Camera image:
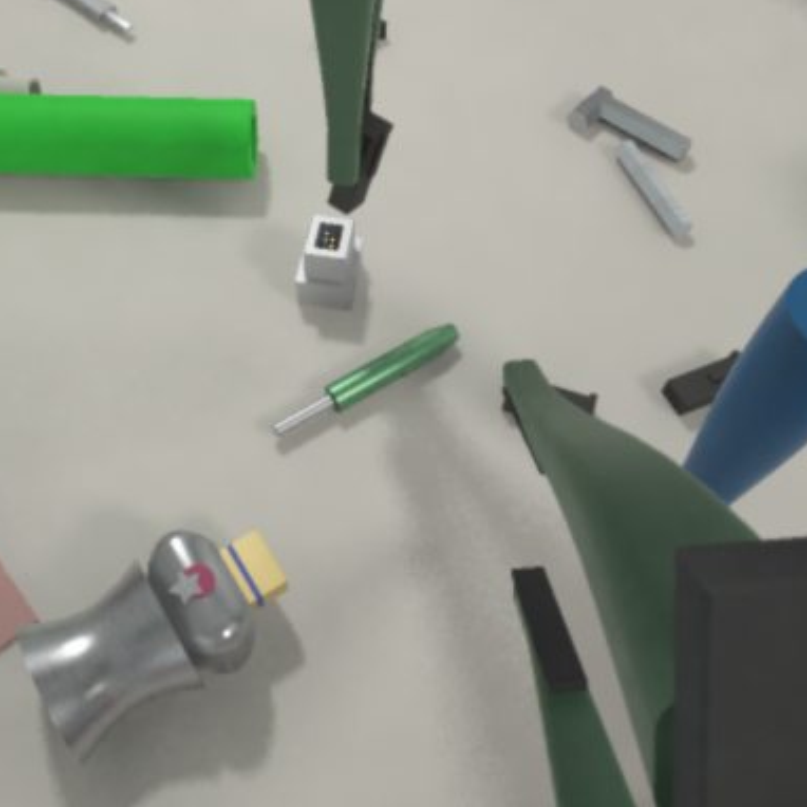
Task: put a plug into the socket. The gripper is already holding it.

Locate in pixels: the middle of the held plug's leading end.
(345, 203)

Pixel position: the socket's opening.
(328, 236)

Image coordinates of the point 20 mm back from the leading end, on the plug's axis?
(367, 136)

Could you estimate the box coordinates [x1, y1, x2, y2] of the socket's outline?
[312, 221, 344, 251]

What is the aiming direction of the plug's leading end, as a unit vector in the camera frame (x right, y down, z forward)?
[-0.27, 0.70, 0.66]

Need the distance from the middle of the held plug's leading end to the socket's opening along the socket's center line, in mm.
23 mm

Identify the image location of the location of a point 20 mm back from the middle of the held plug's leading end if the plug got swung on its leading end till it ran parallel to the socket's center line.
(345, 145)

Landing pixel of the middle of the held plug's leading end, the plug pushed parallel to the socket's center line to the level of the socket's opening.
(345, 259)

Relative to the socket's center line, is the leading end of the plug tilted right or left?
Left

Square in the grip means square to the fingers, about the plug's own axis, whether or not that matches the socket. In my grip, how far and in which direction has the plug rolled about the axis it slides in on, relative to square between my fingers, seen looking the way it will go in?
26° clockwise

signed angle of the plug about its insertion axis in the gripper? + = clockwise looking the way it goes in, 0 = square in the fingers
+26°

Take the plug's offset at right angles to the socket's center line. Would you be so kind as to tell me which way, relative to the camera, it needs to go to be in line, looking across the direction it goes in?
Away from the camera

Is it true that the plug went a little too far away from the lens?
No

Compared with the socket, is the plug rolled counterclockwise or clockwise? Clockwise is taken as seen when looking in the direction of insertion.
Clockwise

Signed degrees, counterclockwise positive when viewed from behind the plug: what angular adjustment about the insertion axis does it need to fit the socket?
+24

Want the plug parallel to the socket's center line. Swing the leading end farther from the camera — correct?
Yes

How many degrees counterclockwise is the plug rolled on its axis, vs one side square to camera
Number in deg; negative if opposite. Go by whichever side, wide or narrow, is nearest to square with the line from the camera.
-22

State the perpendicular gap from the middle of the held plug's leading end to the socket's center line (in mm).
9 mm
